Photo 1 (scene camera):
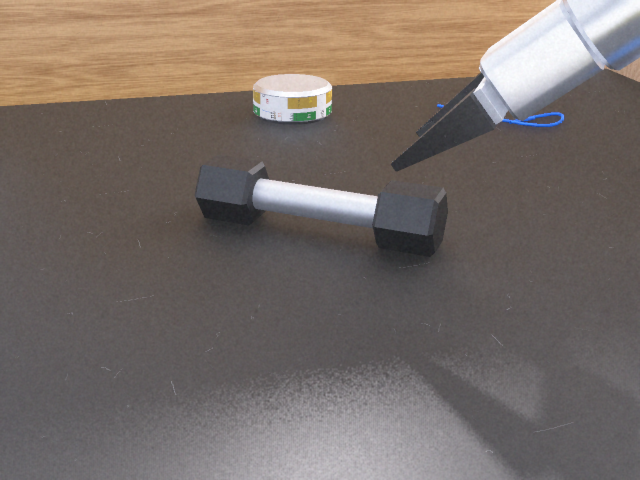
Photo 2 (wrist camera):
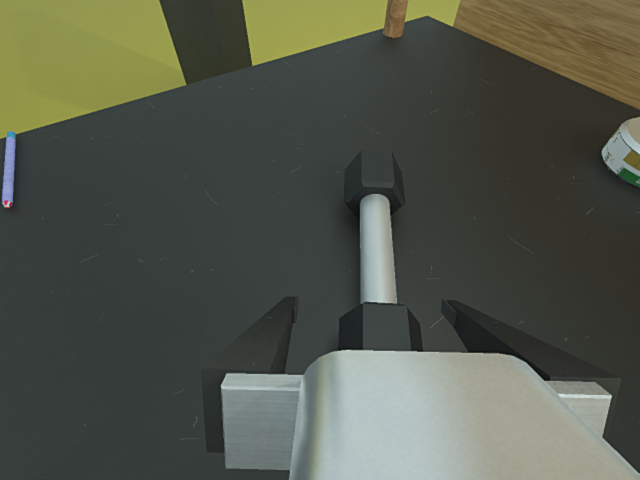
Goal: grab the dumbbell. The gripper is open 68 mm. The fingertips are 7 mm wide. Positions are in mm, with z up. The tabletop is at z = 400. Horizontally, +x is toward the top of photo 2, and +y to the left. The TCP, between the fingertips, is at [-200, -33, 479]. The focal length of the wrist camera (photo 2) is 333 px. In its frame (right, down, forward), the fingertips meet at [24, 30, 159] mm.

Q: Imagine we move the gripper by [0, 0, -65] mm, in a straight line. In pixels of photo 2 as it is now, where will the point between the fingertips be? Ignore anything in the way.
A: [357, 350]

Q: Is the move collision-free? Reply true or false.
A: false

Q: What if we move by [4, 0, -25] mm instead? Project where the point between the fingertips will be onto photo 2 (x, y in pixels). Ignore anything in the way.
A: [363, 318]

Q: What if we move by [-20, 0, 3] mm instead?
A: [374, 342]
